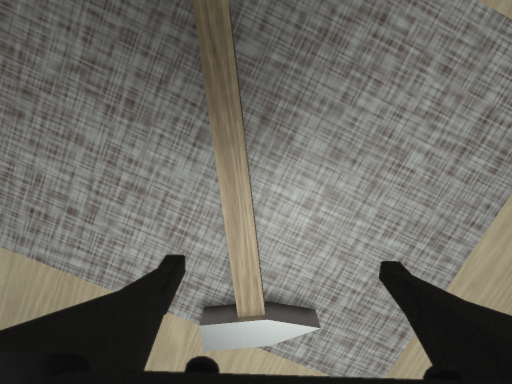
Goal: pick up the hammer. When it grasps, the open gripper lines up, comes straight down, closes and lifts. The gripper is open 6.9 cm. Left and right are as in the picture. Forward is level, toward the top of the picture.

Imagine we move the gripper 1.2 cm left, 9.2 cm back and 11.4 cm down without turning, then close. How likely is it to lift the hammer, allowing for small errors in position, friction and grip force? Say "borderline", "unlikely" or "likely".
borderline

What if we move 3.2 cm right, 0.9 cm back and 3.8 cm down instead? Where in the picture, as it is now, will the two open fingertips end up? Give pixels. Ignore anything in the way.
(270, 244) and (413, 248)

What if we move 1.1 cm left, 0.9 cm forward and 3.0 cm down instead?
(176, 212) and (332, 217)
